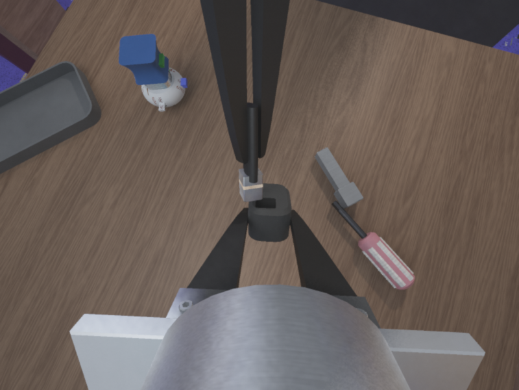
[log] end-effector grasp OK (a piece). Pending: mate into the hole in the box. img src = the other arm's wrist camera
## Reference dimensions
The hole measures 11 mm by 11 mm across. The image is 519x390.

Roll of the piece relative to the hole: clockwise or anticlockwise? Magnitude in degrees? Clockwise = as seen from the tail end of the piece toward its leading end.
19.2° anticlockwise
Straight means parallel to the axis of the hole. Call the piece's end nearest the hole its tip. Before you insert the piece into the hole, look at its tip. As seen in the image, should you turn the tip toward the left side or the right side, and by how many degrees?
The left side, 1.7 degrees
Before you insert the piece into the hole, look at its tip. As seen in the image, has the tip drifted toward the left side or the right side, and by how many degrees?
The right side, 1.7 degrees
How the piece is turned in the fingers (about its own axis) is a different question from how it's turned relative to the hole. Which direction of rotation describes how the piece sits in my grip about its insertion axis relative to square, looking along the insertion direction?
Clockwise
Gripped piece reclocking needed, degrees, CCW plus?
+27.4°
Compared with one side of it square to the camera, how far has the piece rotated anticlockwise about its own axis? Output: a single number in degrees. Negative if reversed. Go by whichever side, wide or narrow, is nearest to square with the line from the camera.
15.3
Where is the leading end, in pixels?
[251, 196]
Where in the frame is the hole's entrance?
[265, 202]
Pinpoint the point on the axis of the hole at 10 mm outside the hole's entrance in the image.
[266, 186]
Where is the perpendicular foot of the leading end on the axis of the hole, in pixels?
[266, 195]
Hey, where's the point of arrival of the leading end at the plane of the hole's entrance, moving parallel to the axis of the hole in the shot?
[250, 204]
